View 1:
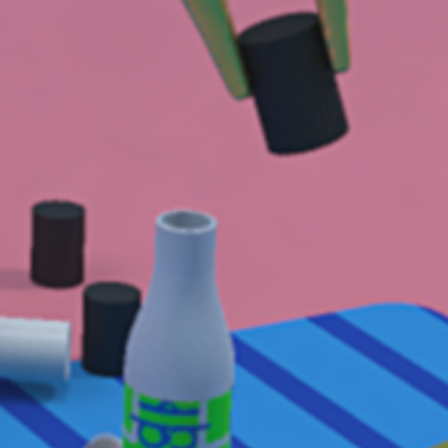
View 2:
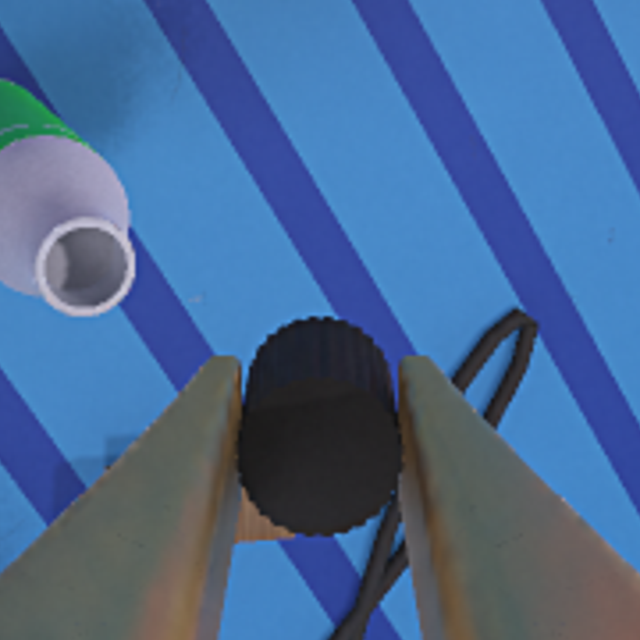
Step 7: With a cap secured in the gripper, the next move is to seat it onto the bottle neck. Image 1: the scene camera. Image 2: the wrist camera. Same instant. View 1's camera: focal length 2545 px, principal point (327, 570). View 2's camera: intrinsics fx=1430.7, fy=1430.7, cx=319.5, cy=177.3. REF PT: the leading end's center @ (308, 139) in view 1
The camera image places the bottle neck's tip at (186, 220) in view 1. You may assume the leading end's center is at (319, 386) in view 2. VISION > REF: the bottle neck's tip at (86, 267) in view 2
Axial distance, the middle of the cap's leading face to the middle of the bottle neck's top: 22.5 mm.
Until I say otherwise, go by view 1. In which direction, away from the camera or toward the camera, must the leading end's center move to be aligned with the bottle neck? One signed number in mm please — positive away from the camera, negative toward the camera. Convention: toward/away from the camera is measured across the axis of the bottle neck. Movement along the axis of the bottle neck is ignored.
10

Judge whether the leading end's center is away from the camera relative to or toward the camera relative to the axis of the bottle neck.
Toward
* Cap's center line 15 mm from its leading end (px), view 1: (289, 68)
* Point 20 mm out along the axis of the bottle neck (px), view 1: (190, 128)
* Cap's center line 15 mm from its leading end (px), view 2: (319, 429)
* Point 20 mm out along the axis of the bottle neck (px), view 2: (115, 308)
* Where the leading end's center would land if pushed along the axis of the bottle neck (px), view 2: (265, 333)
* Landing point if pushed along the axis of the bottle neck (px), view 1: (301, 244)

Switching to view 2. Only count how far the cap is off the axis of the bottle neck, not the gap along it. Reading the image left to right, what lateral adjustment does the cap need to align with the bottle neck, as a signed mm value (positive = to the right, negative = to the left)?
-23 mm

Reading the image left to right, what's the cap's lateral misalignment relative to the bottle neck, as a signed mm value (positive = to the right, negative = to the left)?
+23 mm
